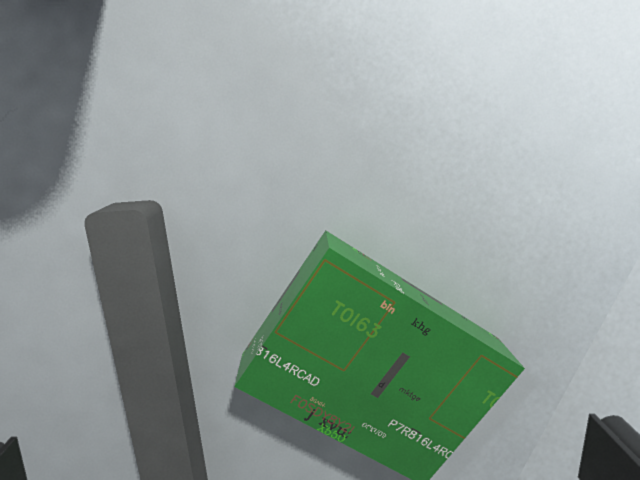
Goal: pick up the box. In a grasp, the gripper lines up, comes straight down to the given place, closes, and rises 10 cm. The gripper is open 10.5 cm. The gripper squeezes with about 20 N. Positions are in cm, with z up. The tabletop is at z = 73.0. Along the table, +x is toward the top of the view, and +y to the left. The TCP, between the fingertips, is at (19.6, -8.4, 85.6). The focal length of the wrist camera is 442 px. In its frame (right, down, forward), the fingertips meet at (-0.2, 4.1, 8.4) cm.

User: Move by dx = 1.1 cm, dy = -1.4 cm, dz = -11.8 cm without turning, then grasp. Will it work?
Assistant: No.
